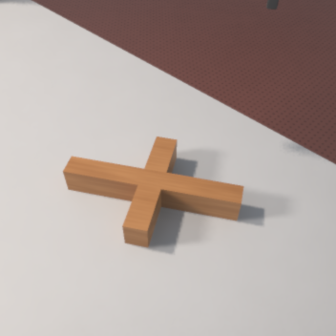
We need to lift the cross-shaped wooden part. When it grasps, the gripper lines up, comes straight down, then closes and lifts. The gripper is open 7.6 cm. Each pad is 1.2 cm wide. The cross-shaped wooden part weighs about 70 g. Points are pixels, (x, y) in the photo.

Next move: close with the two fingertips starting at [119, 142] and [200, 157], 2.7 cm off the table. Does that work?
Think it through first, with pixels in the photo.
Way in: clear.
Between the pads: nothing. They close 0.4 cm short of it.
Answer: No.
